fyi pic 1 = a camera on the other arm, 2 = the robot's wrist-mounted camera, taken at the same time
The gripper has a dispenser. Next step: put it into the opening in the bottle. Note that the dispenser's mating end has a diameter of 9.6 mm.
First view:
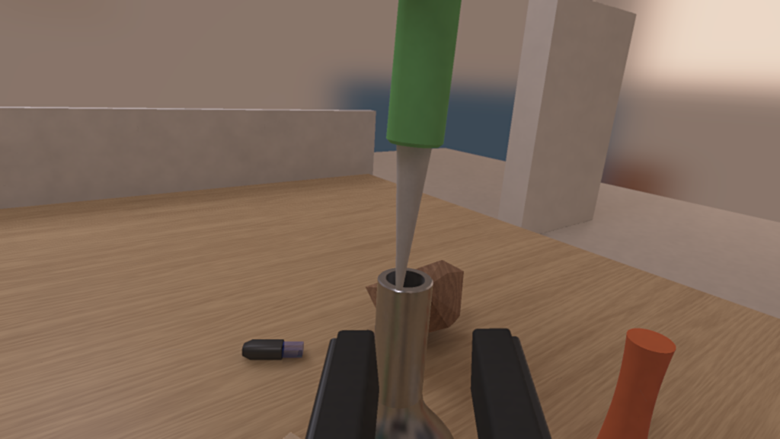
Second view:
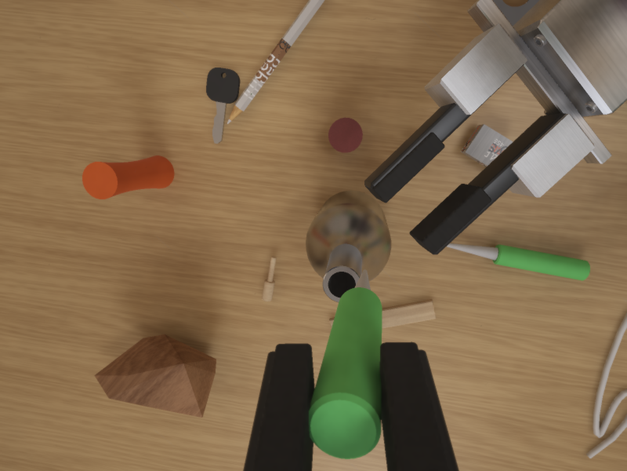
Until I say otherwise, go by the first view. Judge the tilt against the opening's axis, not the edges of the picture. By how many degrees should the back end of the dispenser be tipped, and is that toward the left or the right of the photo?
1.8°, toward the left.
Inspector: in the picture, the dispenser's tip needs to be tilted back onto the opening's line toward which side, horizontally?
Right
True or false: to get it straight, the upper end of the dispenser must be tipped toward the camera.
True
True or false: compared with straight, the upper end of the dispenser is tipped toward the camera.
False
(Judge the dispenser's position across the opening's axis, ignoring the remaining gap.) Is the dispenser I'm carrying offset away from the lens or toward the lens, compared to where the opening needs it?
It's offset toward the lens.
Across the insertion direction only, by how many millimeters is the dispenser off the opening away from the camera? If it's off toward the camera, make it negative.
-12.6 mm
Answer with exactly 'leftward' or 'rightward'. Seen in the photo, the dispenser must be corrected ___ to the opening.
rightward
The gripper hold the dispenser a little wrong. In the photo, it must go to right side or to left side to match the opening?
Right side
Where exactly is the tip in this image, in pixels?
(398, 289)
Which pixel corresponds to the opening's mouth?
(405, 278)
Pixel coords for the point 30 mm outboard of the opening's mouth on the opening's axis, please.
(412, 188)
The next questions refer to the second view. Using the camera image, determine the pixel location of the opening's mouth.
(341, 284)
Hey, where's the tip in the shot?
(365, 271)
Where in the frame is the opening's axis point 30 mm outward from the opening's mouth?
(338, 310)
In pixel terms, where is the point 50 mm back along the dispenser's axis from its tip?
(358, 315)
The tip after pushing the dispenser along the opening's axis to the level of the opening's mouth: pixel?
(365, 270)
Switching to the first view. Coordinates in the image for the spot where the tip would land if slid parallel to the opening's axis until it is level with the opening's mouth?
(398, 296)
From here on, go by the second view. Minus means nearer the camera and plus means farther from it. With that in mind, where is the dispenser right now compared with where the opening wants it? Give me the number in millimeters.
-8.0 mm
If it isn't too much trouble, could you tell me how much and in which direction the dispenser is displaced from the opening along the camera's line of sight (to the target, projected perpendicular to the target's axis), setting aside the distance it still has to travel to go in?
8.0 mm toward the camera
